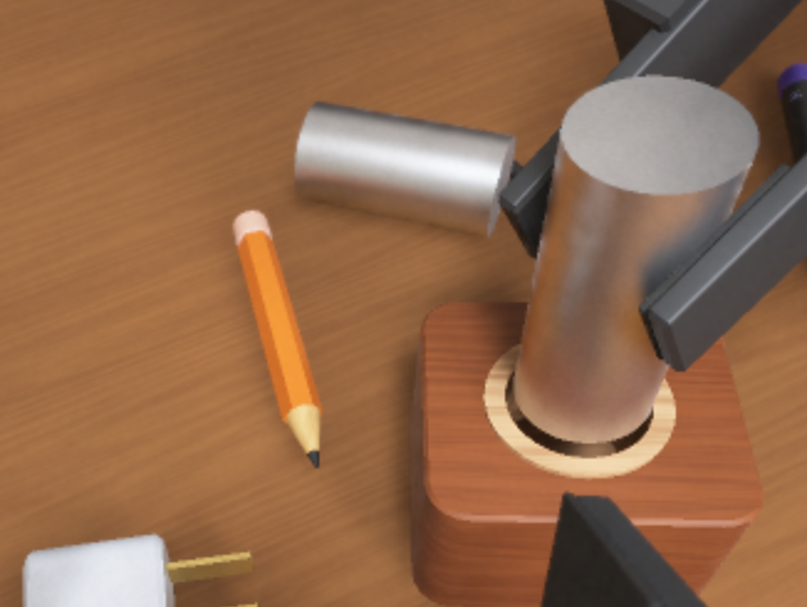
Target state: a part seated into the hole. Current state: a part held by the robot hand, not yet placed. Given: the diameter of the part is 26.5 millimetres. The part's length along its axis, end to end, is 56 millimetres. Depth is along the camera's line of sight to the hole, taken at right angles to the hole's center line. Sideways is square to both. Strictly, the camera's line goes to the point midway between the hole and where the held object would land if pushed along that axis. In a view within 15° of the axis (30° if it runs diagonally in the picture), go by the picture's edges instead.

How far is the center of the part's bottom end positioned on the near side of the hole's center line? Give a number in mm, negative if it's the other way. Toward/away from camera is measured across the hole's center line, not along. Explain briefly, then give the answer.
Tip at (582, 388), hole at (578, 400)
Gap along the axis ≈ 3.1 mm
Pushed straight in, it lands at (579, 398)
Its miss has a component of 1.4 px to the far side
Scale that way ≈ 3.84 px/mm
Offset = 1.4 / 3.84 = 0.4 mm
Answer: -0.4

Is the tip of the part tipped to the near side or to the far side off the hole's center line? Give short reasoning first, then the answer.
If it were straight, the part would be seen about 43° from end-on
It's seen about 41° from end-on
Its tail end leans 43 - 41 = 2° to the near side, so its tip points to the far side
Answer: Far side

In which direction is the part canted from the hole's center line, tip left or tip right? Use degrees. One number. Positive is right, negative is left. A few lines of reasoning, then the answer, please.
Tip at (582, 388)
50 mm back along its center line: (647, 169)
If it were straight, that would be at (661, 164)
The difference has a component of 11.9 px left
At about 7.06 px/mm, that's 11.9 / 7.06 = 1.7 mm
Its tail end leans asin(1.7 / 50) = 2° that way, so its tip points right
Answer: 2

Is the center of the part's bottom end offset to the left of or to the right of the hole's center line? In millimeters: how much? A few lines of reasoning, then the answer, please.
Tip at (582, 388), hole at (578, 400)
Gap along the axis ≈ 3.1 mm
Pushed straight in, it lands at (579, 398)
Its miss has a component of 0.2 px right
Scale that way ≈ 5.25 px/mm
Offset = 0.2 / 5.25 = 0.0 mm
Answer: 0.0 mm
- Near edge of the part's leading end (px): (564, 439)
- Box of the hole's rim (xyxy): [505, 347, 653, 457]
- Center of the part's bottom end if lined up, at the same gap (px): (582, 389)
